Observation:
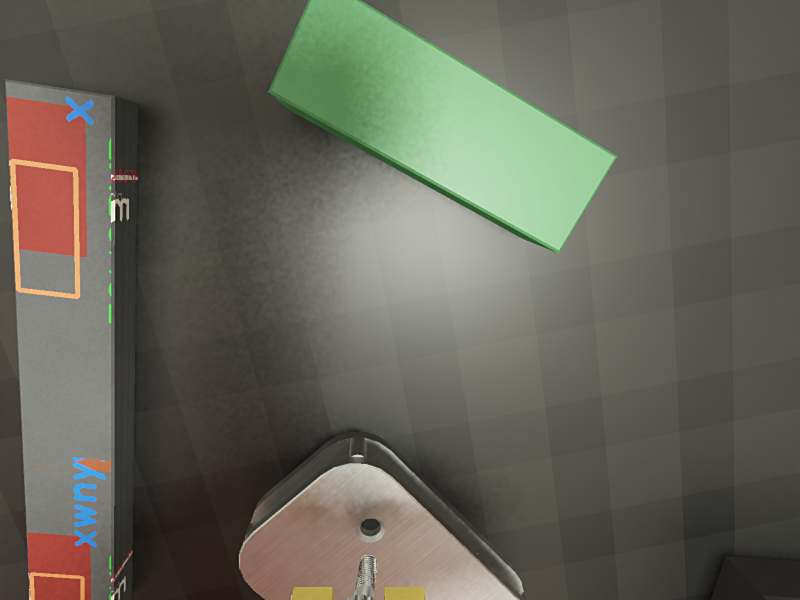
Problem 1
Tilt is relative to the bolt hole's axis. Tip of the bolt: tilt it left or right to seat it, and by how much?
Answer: Left by 5°

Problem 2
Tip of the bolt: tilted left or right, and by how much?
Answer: Right by 5°

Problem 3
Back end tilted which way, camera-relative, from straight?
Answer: Toward the camera.

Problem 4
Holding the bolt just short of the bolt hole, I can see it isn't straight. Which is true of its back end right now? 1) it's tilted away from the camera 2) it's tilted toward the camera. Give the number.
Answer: 2

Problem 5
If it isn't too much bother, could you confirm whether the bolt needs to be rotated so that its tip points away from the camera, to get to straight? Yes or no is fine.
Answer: No

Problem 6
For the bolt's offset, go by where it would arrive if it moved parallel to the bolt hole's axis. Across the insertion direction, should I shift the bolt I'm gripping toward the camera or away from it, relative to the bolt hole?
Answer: I should shift it toward the camera.

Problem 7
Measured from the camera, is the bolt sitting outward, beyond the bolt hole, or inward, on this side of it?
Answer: Outward
